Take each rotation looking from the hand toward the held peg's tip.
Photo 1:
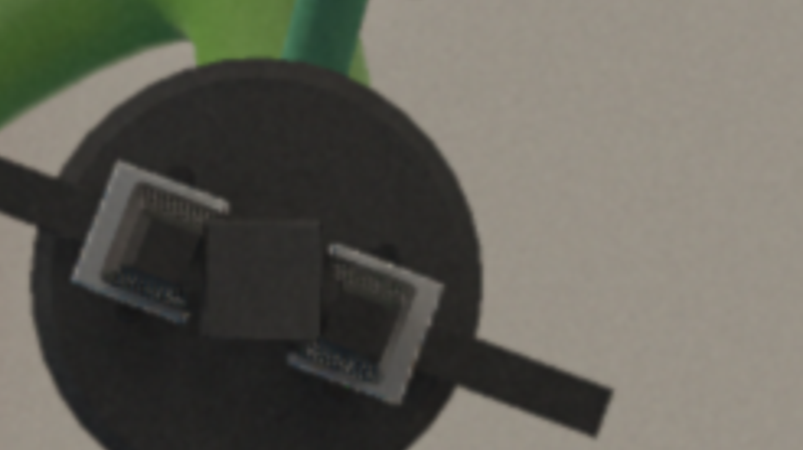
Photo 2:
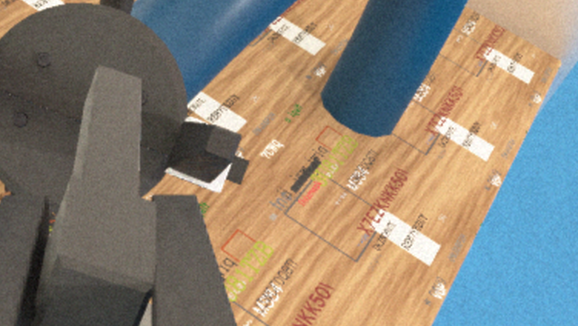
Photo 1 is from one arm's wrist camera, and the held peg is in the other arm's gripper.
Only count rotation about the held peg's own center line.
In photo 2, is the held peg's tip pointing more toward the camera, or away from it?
away
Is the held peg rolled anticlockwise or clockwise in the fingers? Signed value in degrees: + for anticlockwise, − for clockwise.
-20
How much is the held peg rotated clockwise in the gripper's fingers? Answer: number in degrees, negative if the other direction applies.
20
